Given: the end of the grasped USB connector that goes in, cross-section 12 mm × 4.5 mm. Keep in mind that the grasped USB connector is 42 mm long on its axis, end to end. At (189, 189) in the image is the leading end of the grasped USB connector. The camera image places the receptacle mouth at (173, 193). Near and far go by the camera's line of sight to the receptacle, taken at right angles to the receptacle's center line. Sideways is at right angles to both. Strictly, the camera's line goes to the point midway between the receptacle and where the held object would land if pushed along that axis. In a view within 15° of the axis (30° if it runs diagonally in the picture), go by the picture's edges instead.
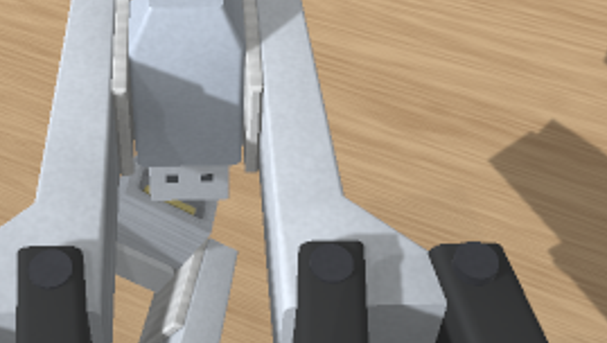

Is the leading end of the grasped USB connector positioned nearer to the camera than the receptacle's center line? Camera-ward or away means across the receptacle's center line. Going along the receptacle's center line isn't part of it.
Yes
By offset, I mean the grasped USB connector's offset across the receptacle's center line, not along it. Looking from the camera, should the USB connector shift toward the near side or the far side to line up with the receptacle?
Far side
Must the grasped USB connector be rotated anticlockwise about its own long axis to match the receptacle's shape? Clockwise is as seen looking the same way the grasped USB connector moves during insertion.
No
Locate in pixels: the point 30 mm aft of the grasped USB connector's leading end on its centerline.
(187, 55)
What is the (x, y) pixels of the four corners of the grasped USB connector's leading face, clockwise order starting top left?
(151, 178), (227, 176), (228, 200), (150, 201)
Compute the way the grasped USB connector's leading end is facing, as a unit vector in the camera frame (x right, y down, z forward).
[0.01, 0.71, 0.70]
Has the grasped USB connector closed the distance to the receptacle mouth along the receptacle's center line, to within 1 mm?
No
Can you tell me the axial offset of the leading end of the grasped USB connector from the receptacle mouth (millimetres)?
14.6 mm
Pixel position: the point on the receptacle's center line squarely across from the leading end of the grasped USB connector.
(211, 146)
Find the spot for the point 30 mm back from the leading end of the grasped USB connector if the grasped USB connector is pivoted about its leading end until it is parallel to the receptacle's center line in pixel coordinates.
(284, 73)
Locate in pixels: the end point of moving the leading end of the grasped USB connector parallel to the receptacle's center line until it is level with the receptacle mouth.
(151, 235)
